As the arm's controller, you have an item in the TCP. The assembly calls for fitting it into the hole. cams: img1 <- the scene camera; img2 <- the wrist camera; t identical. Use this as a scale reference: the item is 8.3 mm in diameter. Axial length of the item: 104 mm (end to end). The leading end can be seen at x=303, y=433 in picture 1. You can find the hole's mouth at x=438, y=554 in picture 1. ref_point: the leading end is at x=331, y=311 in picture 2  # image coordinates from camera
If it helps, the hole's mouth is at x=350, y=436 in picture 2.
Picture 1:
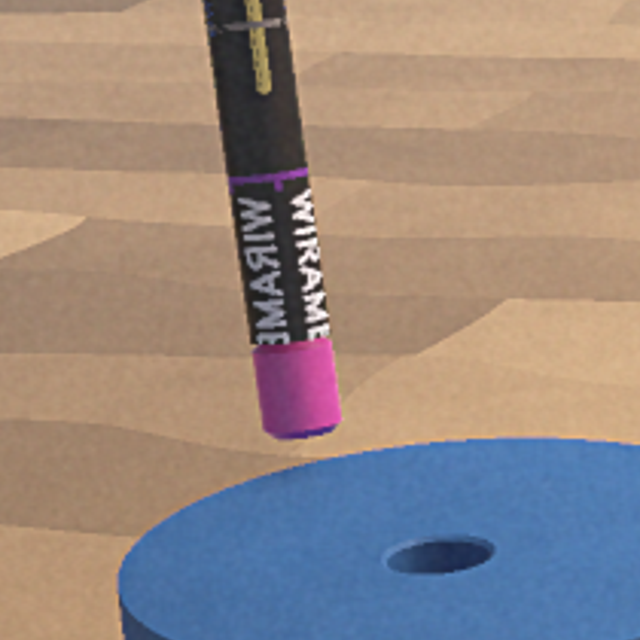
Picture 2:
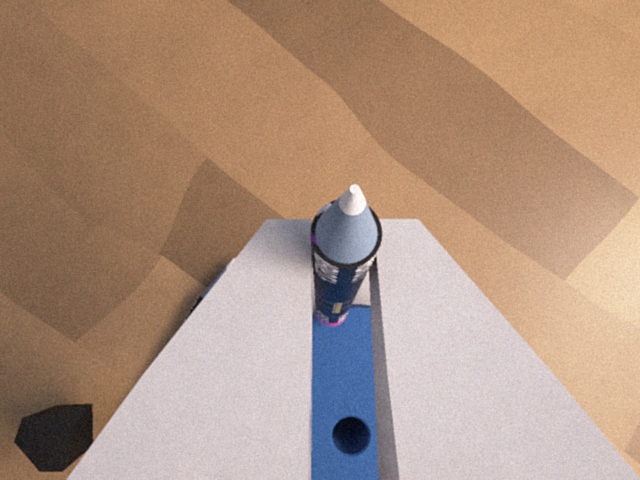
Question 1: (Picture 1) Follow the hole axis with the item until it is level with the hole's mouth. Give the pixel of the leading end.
x=306, y=462
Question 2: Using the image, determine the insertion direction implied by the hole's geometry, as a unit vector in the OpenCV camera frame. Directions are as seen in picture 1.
[0.02, 0.96, 0.30]
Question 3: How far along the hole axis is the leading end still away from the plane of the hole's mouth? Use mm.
3.3 mm
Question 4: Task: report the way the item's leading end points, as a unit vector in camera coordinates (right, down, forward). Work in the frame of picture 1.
[0.10, 0.98, 0.17]
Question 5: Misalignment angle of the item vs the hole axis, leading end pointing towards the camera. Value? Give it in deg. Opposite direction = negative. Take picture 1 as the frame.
+9
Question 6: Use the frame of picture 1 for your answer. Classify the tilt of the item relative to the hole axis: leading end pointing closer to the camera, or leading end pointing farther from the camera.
closer
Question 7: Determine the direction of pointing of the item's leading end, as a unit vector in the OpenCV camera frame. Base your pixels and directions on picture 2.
[0.00, 0.23, 0.97]
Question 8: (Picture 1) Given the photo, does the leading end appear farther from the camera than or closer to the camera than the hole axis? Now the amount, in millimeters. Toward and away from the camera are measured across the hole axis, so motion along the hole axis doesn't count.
31.9 mm farther
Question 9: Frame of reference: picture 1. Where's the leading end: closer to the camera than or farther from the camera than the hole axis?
farther
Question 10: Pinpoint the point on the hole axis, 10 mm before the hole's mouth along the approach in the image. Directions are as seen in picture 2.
x=353, y=446
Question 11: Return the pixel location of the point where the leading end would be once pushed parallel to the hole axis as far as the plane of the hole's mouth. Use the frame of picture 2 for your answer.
x=330, y=310
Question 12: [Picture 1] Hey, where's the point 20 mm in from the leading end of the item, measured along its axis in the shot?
x=277, y=248
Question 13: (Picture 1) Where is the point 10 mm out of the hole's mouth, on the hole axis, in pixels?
x=430, y=457
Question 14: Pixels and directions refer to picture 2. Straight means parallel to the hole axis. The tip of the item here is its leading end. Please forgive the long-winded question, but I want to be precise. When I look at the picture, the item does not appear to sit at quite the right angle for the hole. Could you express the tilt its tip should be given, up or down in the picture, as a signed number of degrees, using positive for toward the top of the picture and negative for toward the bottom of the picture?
+9°
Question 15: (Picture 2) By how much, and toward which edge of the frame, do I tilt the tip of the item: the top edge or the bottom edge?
9° toward the top edge
